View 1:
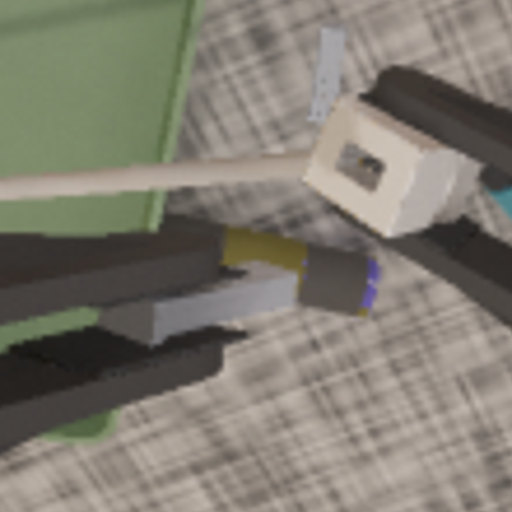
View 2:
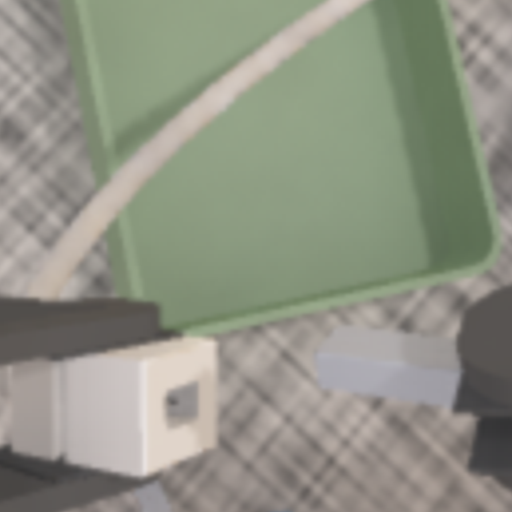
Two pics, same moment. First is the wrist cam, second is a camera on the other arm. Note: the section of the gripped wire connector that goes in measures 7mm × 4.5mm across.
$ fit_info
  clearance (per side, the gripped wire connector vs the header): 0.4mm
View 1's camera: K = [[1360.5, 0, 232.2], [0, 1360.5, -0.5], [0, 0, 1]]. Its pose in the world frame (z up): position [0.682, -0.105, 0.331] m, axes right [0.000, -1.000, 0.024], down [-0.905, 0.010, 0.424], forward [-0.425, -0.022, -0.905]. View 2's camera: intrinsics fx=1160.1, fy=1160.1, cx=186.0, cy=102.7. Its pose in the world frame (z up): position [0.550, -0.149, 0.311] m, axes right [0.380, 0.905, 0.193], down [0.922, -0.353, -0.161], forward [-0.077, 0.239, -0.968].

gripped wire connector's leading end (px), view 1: (275, 282)
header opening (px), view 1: (360, 166)
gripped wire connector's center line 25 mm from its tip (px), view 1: (149, 309)
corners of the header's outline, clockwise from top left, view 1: (346, 138), (387, 164), (373, 195), (333, 169)
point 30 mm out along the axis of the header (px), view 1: (237, 188)
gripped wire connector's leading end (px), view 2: (328, 355)
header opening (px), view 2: (182, 405)
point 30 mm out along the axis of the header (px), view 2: (398, 438)
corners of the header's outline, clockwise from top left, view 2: (165, 391), (199, 379), (199, 419), (165, 432)
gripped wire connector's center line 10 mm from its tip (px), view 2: (413, 367)
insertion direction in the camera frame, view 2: [-0.83, 0.02, 0.56]
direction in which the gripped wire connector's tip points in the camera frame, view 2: [-0.84, -0.01, 0.54]
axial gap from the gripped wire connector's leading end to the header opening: 25.1 mm
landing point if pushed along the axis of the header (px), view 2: (146, 334)
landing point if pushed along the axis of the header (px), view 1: (375, 255)

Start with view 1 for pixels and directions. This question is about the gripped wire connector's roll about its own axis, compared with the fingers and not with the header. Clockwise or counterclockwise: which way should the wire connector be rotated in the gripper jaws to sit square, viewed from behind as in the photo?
Counterclockwise

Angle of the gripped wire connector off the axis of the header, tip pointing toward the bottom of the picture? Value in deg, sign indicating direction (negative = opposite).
2

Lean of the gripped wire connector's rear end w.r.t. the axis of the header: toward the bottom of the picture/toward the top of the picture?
up

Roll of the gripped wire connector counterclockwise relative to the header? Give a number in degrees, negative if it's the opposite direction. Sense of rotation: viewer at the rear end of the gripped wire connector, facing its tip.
18

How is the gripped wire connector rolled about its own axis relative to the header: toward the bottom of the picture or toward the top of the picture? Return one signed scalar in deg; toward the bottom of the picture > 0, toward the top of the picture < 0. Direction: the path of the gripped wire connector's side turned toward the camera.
-18

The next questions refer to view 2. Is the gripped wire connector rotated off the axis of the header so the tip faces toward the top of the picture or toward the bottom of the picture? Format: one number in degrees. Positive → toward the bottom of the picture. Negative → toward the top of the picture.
-1
